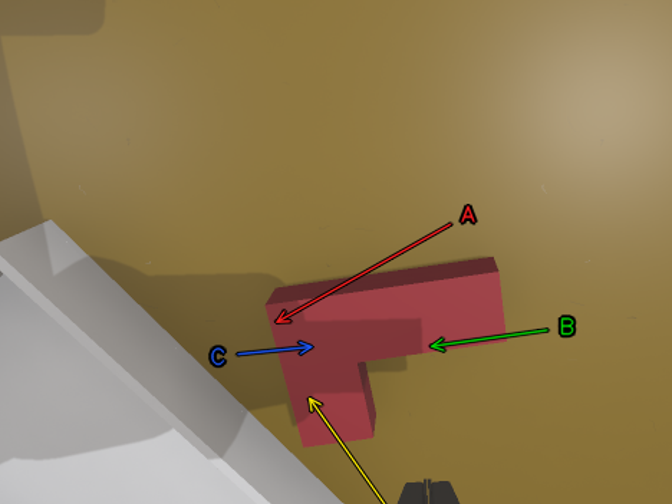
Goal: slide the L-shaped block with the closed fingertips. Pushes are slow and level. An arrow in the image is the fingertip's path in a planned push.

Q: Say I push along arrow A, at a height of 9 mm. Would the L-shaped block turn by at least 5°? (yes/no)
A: yes
